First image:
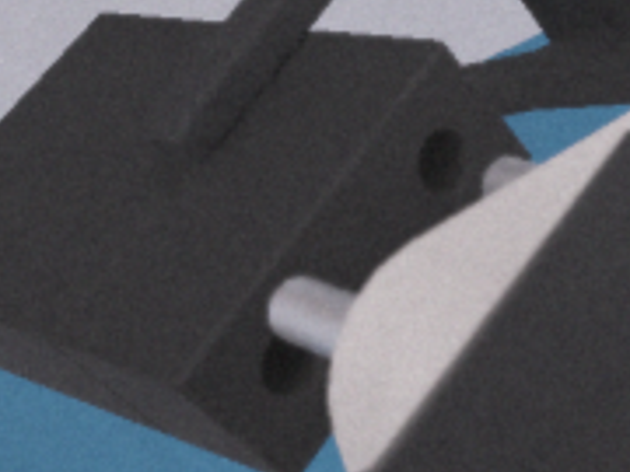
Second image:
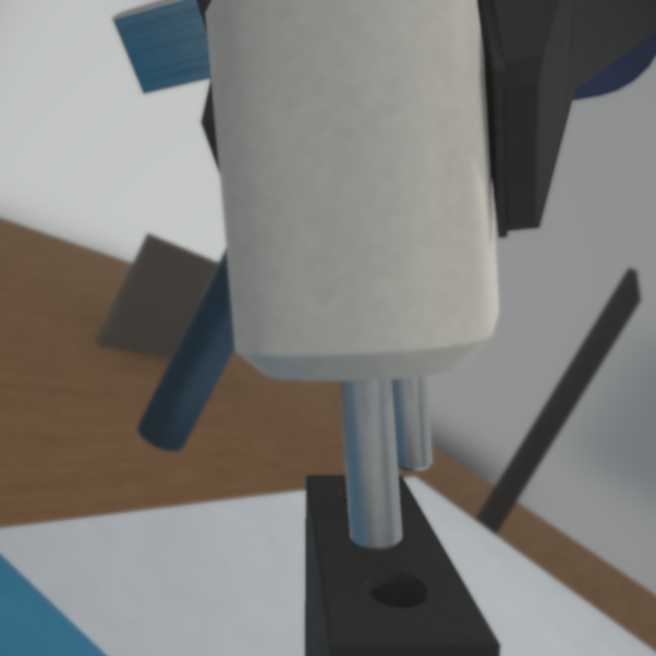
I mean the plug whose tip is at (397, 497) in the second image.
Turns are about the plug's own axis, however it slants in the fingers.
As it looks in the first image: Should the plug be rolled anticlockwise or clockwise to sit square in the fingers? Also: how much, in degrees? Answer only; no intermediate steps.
3 degrees anticlockwise

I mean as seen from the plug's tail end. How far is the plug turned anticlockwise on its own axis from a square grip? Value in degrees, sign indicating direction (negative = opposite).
-3

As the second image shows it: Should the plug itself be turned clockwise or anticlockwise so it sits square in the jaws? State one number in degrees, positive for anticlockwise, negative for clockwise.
3

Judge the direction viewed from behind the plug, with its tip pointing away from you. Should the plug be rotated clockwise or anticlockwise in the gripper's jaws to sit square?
Anticlockwise
